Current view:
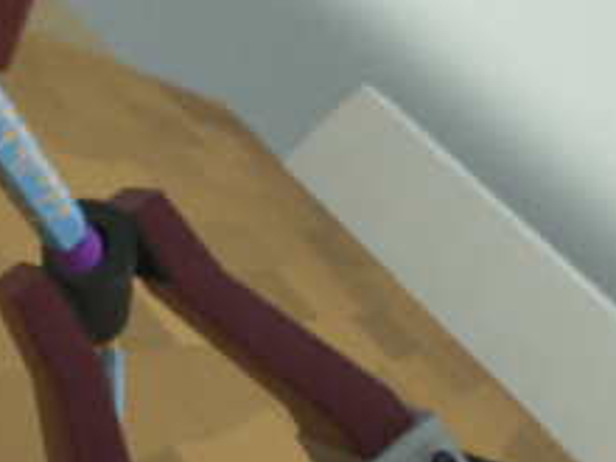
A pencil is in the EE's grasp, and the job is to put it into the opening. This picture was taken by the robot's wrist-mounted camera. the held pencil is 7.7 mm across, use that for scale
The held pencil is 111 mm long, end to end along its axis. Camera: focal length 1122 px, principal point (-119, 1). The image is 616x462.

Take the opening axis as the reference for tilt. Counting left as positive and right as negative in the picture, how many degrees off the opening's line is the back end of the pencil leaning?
13.5°
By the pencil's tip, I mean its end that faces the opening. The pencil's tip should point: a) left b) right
a
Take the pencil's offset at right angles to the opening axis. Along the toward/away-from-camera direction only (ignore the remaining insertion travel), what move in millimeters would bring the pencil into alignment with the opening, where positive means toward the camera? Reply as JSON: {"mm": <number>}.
{"mm": -11.6}
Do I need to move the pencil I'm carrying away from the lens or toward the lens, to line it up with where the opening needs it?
I need to move it away from the lens.
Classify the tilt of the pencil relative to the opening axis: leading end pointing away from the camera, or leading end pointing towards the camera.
Away
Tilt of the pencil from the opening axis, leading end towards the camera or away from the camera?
Away
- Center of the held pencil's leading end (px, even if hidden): (79, 252)
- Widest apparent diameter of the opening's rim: 45 px
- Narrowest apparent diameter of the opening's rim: 40 px
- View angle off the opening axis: 23.9 deg
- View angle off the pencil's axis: 23.4 deg
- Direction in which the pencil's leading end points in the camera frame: [0.38, 0.51, 0.77]
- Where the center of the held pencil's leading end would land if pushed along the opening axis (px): (80, 300)
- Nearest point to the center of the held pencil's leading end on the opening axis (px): (88, 188)
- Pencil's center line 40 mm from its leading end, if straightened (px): (79, 133)
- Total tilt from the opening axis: 14.1 deg
